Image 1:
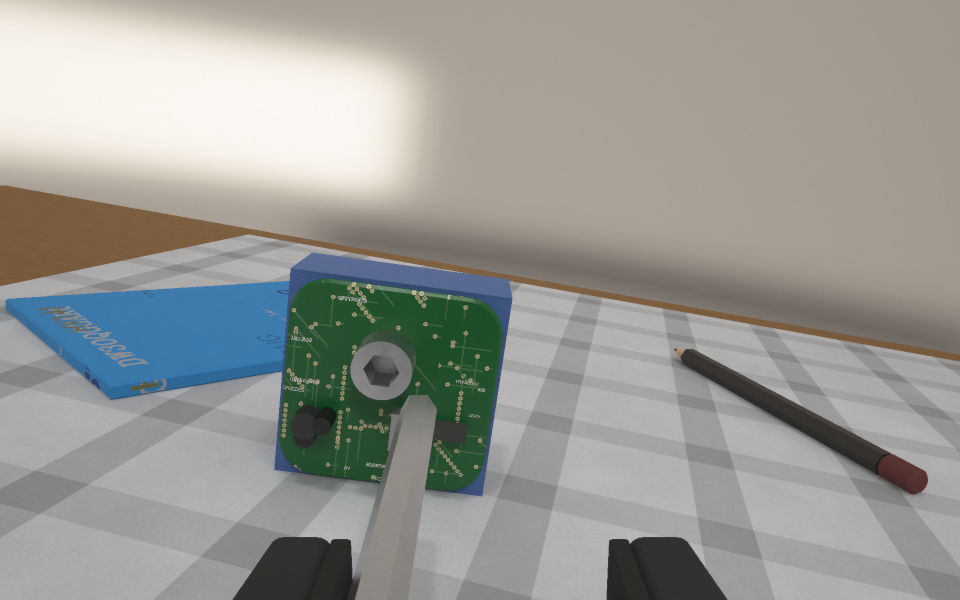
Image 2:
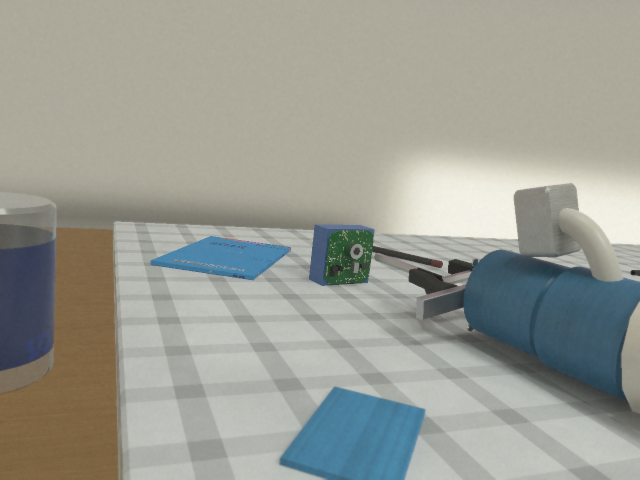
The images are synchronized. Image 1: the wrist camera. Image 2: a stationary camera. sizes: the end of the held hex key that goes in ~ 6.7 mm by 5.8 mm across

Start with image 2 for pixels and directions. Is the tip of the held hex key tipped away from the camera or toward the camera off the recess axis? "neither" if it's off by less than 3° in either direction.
neither

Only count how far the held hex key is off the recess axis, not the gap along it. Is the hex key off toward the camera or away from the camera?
away from the camera

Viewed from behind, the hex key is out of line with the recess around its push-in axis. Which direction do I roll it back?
Clockwise

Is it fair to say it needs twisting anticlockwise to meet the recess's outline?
No
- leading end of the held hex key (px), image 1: [419, 408]
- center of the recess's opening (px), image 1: [381, 371]
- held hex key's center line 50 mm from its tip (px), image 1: [384, 568]
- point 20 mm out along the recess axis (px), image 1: [366, 407]
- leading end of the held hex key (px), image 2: [376, 256]
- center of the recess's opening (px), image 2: [356, 251]
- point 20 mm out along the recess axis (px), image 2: [372, 257]
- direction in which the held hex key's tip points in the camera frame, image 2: [-0.54, -0.21, 0.81]
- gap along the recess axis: 14.8 mm
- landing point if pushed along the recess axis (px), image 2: [365, 252]
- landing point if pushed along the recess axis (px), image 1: [425, 381]

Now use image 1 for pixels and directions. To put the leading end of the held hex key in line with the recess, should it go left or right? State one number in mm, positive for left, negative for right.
9.1

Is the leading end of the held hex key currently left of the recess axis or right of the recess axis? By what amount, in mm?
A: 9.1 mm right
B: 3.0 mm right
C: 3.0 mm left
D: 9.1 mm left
A
